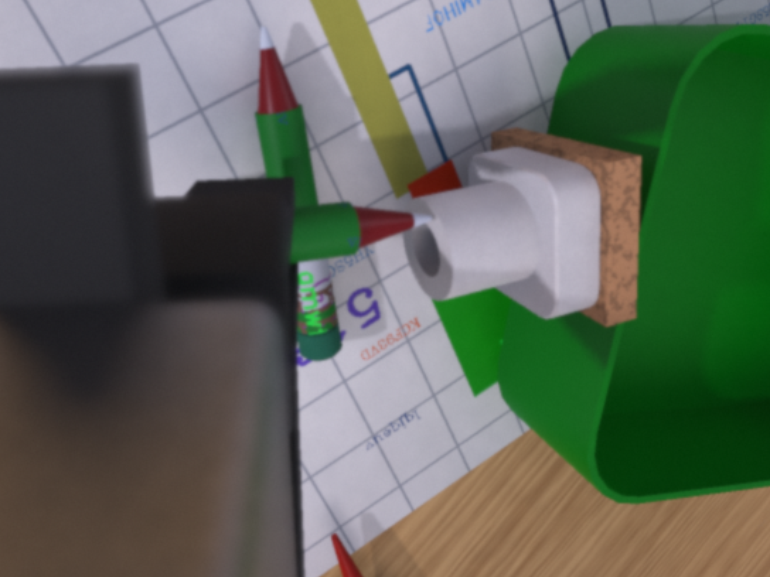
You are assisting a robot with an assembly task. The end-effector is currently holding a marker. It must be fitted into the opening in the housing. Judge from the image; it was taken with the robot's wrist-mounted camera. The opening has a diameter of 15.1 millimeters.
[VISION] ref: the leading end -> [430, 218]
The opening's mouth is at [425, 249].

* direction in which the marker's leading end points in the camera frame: [0.95, -0.09, 0.30]
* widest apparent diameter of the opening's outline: 57 px
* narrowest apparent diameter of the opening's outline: 24 px
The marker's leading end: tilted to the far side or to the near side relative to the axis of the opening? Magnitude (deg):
2 degrees to the far side
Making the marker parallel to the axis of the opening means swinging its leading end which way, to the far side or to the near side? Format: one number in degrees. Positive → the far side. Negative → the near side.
-2
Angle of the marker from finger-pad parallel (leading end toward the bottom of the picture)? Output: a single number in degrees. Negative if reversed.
2
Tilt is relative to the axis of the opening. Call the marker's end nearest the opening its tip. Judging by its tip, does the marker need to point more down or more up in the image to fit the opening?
up
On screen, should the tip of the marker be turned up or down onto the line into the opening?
up
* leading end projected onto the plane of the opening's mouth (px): [436, 216]
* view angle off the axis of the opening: 65 degrees
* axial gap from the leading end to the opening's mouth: 1.6 mm
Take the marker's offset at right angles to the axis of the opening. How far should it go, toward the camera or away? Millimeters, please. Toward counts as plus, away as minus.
-10.6 mm
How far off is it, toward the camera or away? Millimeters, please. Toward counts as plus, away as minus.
+10.6 mm
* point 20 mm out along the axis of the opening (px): [356, 265]
